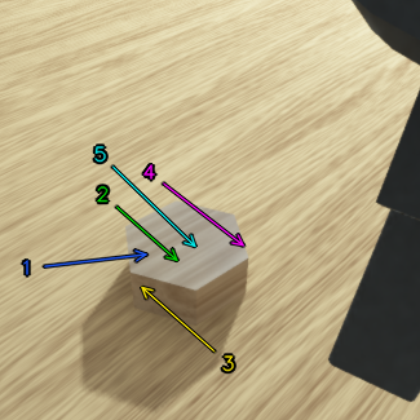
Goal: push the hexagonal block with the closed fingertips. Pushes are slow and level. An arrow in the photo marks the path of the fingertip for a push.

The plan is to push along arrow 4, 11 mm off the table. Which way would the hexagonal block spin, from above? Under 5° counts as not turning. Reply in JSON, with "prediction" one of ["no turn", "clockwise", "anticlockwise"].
{"prediction": "clockwise"}

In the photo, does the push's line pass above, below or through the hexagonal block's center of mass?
Above it

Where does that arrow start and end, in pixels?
From (163, 183) to (242, 245)
